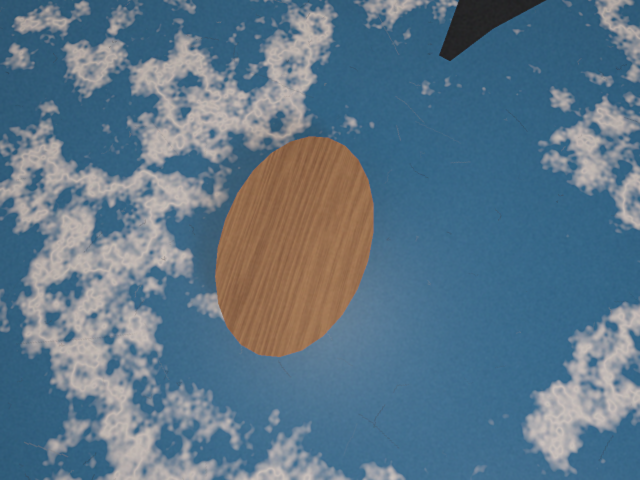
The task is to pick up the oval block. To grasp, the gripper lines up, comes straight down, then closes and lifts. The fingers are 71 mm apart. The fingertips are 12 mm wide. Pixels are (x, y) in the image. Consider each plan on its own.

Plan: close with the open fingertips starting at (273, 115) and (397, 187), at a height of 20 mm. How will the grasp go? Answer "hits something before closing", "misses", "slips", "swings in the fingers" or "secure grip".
misses

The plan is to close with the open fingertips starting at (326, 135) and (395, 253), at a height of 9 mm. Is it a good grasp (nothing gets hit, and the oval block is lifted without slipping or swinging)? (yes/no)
no

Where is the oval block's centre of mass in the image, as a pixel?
(297, 243)
